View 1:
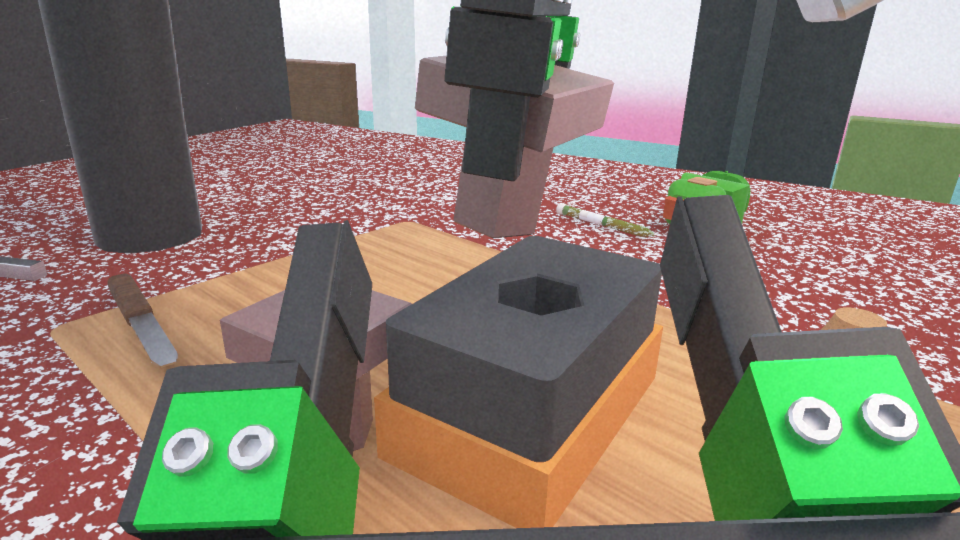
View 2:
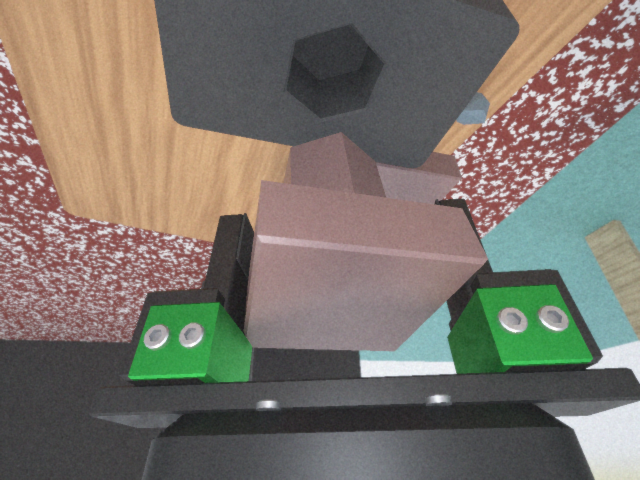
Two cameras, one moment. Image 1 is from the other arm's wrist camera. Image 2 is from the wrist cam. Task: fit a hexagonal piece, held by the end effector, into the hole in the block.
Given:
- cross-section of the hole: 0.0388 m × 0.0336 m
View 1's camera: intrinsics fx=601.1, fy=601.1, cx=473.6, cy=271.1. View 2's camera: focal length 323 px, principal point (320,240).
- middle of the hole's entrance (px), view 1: (538,292)
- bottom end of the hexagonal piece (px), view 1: (493,220)
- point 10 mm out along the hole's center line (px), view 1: (540,270)
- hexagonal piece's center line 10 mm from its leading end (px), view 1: (498,197)
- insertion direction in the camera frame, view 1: [-0.02, 0.92, 0.40]
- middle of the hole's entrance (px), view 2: (333,79)
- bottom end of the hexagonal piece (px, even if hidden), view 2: (327,173)
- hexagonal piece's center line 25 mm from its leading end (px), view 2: (333,218)
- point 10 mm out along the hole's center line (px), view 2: (334,95)
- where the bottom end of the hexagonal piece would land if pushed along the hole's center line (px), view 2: (325,125)
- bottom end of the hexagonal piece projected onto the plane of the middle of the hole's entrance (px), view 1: (491,282)
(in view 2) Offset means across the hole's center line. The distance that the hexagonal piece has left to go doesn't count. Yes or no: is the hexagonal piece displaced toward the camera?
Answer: No
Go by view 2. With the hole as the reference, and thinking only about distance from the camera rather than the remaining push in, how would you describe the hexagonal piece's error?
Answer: Further from the camera than the target
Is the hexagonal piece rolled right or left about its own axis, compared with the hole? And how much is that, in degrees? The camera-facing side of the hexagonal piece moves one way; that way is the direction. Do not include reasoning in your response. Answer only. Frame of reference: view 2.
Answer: 0.8° left
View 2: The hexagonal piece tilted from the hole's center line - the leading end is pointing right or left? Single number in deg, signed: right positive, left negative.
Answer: -3.5
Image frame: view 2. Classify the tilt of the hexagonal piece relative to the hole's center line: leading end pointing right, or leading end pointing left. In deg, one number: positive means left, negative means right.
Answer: 3.5
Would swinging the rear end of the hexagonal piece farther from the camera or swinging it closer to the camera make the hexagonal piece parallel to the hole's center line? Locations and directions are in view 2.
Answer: farther
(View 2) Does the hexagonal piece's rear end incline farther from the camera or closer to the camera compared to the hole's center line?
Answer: closer
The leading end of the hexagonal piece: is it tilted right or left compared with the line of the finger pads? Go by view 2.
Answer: left
